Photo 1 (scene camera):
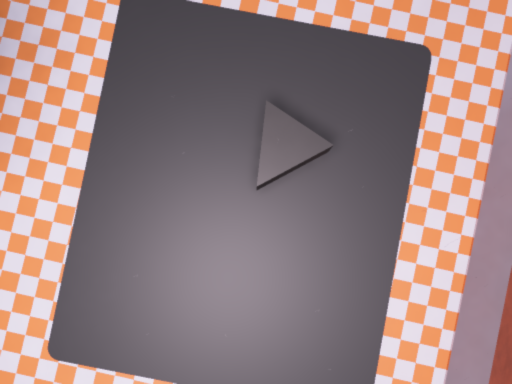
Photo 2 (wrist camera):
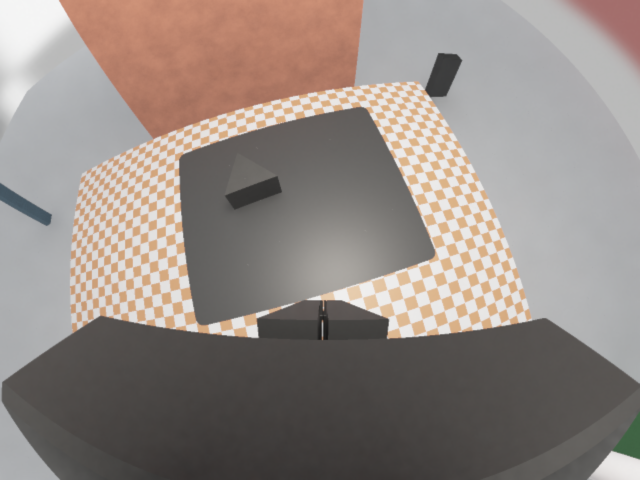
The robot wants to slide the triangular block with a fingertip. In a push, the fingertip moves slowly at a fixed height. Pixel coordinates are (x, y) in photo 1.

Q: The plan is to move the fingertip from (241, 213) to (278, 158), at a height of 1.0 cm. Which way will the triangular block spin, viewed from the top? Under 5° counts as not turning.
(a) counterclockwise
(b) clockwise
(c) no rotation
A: c
